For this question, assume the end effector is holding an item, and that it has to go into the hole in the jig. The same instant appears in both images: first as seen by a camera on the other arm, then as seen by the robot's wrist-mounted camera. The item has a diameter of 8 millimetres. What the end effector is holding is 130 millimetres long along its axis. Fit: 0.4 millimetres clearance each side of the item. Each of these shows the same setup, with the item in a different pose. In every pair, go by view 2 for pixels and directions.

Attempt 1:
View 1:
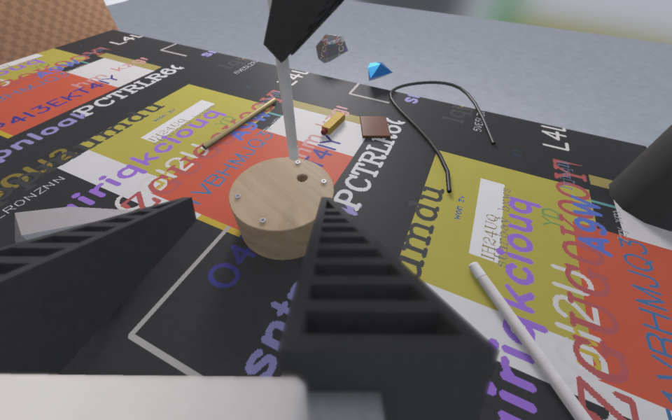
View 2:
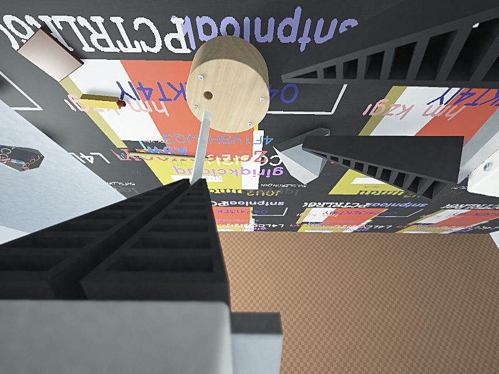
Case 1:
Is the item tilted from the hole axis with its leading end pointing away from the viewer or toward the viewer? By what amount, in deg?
0.0 degrees
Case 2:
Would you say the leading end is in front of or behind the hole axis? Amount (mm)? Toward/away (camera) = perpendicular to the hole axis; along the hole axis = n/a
Behind, 5.3 mm

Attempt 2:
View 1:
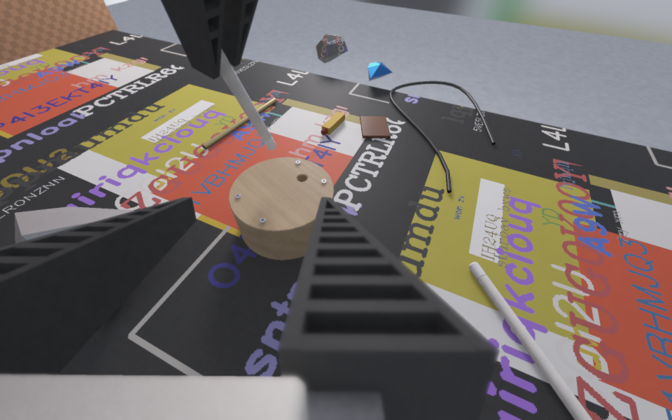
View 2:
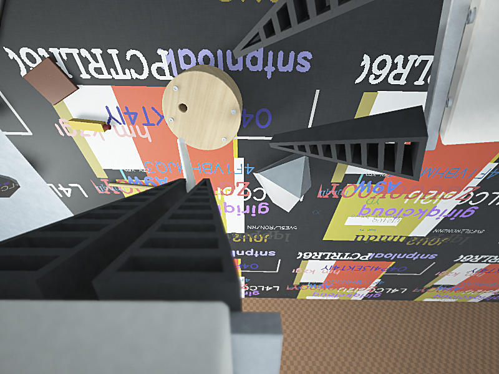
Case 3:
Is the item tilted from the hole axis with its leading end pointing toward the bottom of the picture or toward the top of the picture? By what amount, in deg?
Up, 0.5 degrees
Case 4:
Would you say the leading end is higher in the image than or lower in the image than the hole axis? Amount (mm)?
Lower, 27.3 mm

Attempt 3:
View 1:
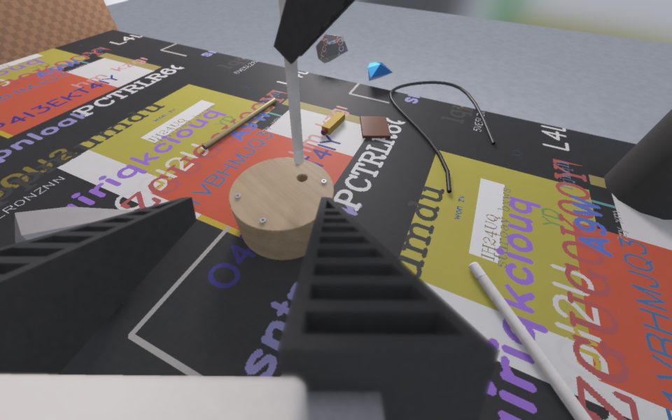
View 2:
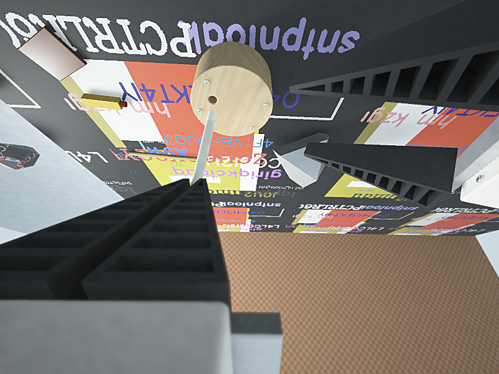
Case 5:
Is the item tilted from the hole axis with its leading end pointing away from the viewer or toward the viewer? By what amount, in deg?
Toward, 2.0 degrees
